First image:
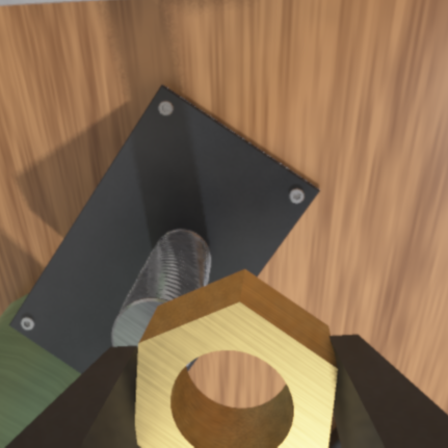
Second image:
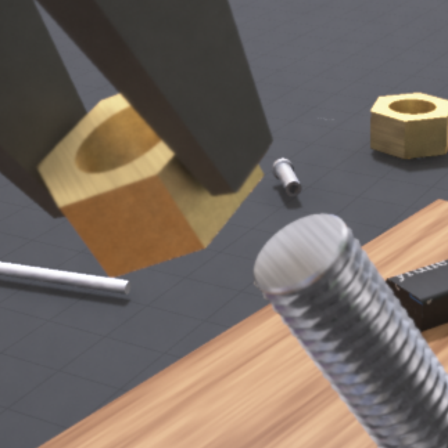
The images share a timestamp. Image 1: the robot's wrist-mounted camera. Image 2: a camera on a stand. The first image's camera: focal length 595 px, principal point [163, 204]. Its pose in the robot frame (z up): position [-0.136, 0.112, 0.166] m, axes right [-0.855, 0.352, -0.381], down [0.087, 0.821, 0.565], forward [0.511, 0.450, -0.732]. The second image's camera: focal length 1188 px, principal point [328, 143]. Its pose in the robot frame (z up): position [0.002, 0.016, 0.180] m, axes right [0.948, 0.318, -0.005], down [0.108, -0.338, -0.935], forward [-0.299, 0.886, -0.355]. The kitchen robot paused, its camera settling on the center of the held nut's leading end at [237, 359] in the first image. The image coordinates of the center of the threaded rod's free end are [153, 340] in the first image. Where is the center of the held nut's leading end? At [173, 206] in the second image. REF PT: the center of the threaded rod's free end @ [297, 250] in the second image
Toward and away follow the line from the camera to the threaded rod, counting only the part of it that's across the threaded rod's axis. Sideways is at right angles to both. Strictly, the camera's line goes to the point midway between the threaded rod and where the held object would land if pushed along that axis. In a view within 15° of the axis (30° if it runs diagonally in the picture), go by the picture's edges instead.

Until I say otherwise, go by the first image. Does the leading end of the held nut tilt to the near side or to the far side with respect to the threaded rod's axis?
near side
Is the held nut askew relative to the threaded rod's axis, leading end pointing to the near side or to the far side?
near side
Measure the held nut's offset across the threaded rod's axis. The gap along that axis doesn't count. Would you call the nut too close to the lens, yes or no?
Yes
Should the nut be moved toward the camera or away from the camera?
away from the camera
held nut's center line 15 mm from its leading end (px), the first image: [231, 401]
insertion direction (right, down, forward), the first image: [0.12, -0.17, 0.98]
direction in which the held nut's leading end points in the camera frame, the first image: [0.18, -0.21, 0.96]
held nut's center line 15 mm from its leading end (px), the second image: [132, 143]
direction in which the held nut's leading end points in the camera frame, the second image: [0.41, 0.76, 0.51]
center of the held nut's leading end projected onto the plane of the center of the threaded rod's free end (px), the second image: [217, 262]
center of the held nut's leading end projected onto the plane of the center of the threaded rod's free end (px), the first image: [237, 330]
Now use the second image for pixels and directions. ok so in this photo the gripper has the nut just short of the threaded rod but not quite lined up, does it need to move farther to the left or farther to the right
farther to the right
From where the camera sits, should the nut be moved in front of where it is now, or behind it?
in front
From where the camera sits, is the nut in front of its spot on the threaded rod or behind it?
behind
